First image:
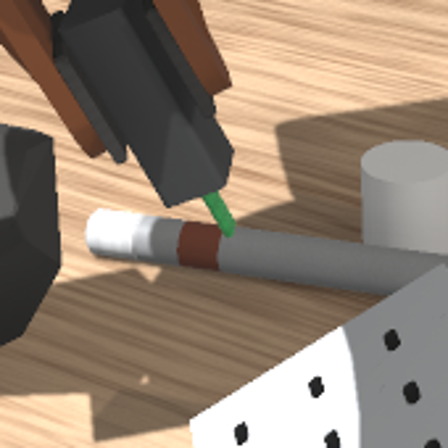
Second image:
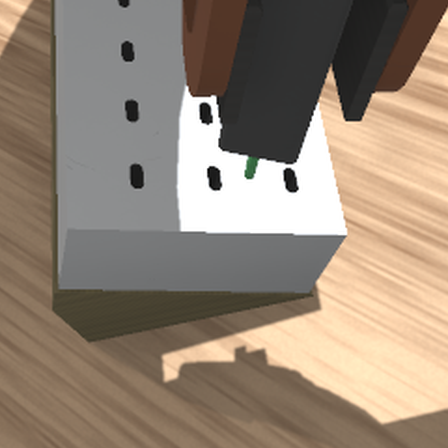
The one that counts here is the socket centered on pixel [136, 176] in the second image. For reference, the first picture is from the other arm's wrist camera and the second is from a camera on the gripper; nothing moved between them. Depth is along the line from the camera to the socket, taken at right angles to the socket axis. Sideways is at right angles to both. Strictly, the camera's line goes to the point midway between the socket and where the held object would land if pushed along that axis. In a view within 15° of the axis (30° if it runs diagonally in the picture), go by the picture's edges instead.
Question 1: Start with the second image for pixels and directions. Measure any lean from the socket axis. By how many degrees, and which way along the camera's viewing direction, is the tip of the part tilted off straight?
2° away from the camera

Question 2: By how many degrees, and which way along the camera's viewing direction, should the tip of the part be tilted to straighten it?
2° toward the camera

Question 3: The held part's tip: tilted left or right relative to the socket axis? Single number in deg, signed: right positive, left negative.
5

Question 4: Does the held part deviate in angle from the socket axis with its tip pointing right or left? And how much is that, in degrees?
right, 5°

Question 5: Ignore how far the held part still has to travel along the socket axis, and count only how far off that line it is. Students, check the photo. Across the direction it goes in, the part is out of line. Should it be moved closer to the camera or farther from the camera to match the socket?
Farther

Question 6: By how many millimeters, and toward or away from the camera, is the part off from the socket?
9.3 mm toward the camera.

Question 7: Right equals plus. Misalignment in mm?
17.3 mm

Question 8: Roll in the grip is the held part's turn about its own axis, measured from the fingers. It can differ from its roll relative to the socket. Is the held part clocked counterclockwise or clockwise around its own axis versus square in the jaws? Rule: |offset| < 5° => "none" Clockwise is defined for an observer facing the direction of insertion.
clockwise
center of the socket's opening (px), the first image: [391, 340]
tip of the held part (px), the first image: [230, 229]
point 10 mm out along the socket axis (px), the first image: [360, 297]
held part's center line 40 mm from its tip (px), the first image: [113, 32]
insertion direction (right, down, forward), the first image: [0.50, 0.76, 0.42]
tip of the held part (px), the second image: [250, 167]
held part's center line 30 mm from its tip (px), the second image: [287, 31]
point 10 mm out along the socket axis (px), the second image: [144, 143]
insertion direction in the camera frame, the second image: [-0.10, 0.56, 0.82]
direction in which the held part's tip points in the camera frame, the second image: [0.00, 0.56, 0.83]
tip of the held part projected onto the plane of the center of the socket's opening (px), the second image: [215, 248]
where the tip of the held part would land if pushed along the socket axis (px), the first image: [308, 334]

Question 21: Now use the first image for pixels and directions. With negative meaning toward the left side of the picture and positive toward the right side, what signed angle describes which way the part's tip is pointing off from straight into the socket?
-5°

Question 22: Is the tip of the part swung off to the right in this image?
No.
